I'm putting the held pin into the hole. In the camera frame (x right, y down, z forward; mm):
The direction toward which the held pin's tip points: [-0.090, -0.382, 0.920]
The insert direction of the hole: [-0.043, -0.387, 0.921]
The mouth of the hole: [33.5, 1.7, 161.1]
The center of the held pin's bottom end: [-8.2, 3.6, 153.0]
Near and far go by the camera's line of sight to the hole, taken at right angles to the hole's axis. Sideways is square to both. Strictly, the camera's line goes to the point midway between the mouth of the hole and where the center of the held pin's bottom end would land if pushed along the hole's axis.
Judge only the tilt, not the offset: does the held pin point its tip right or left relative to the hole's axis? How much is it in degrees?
left, 3°
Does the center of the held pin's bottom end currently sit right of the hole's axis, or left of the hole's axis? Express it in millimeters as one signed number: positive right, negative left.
-39.9
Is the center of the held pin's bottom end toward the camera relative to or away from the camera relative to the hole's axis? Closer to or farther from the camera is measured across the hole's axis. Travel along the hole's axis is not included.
toward
